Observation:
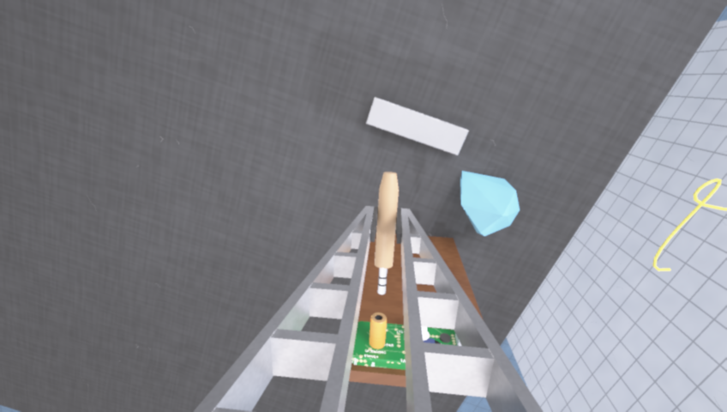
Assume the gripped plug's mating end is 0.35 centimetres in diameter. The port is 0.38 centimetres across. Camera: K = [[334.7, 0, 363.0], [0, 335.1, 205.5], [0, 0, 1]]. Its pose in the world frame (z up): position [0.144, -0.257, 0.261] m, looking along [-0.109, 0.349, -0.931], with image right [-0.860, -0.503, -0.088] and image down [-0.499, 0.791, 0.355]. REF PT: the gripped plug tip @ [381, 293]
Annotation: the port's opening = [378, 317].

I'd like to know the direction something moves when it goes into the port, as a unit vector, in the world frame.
[-0.47, 0.88, 0.00]
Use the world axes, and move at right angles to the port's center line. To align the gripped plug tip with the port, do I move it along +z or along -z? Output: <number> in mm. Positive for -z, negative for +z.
-0.3
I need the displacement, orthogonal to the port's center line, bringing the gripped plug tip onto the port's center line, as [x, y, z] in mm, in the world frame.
[0.4, 0.2, 0.3]
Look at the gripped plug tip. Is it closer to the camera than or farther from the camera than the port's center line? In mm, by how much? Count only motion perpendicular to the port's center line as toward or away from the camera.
Farther, 0.3 mm
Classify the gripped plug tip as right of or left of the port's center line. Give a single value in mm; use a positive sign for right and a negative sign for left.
0.5
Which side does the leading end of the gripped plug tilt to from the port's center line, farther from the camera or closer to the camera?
Closer
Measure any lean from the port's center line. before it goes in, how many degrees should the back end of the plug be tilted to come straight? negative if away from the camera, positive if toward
+7°
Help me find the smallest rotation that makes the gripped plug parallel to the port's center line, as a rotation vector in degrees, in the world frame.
[-6, -3, 0]
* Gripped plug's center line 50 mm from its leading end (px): [389, 184]
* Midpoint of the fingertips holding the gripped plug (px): [387, 212]
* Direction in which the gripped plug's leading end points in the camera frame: [-0.05, 0.97, 0.24]
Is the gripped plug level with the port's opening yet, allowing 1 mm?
No
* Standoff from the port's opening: 13.4 mm
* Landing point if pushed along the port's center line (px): [379, 317]
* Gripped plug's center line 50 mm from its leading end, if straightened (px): [388, 188]
